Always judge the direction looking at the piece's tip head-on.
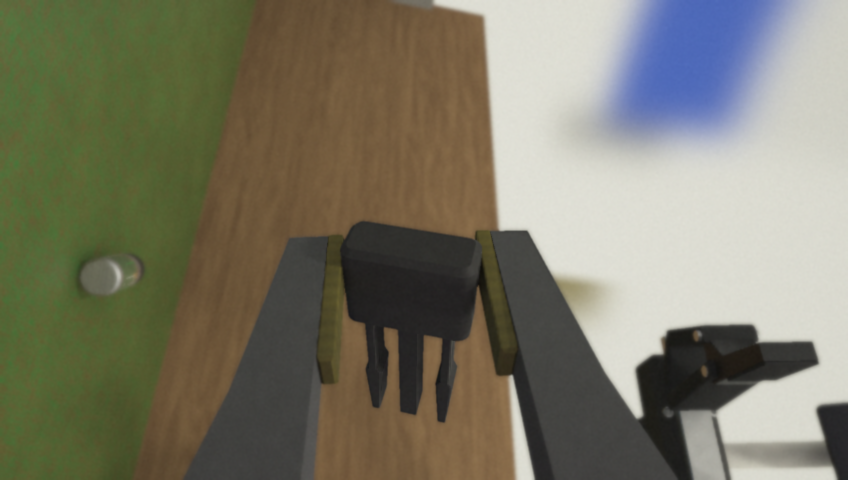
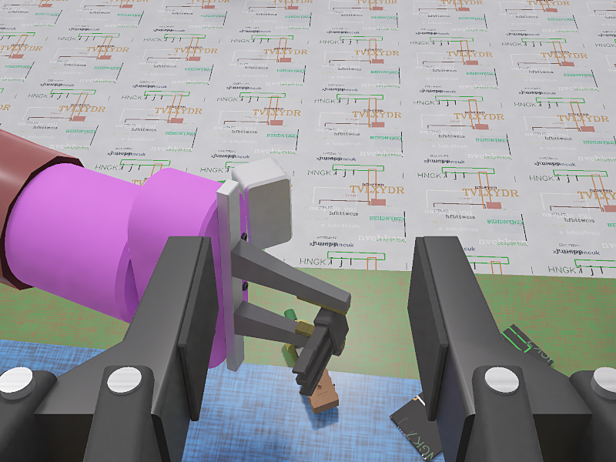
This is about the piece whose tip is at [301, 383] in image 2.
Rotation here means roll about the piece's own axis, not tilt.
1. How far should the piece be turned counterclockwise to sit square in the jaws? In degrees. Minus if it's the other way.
-17
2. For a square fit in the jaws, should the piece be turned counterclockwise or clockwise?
clockwise
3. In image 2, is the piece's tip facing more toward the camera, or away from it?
toward
